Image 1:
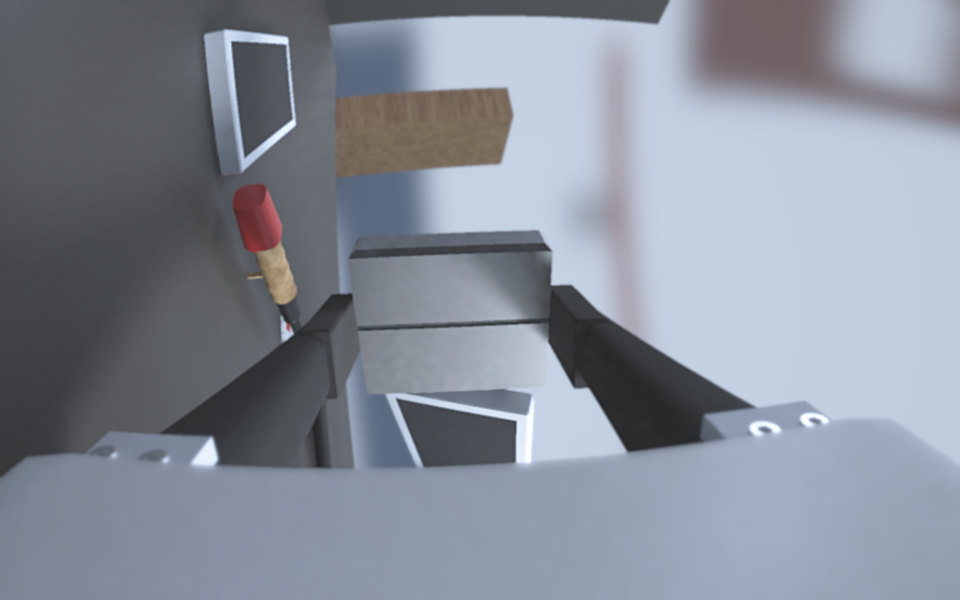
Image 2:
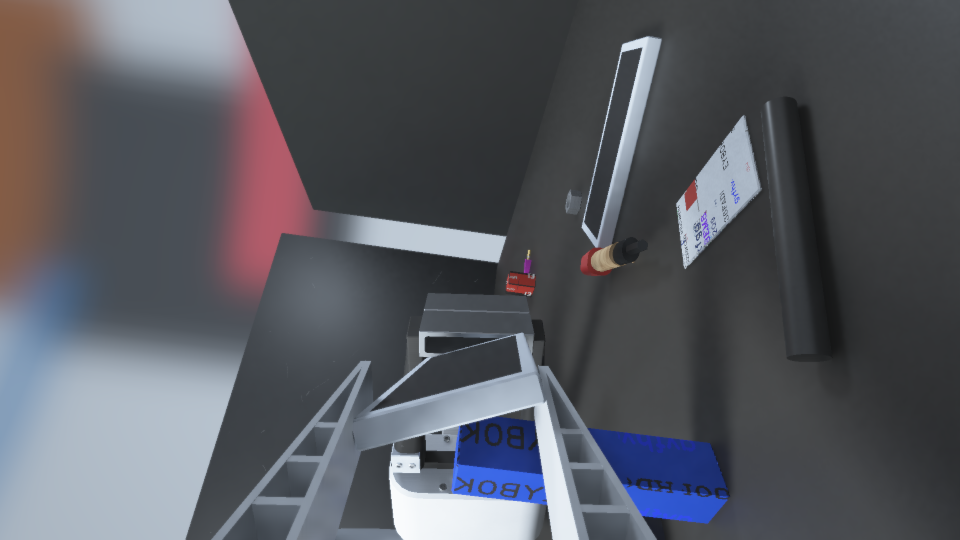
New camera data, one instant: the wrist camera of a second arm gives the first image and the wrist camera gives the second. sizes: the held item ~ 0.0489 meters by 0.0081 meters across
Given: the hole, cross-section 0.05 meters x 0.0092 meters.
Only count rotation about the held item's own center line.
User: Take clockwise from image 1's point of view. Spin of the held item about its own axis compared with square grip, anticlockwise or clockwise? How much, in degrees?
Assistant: Clockwise, 17.0°
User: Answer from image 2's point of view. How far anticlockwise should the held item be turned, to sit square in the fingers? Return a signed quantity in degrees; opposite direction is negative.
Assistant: -17.0
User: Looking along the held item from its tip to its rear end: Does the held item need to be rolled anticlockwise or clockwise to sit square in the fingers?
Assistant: Anticlockwise
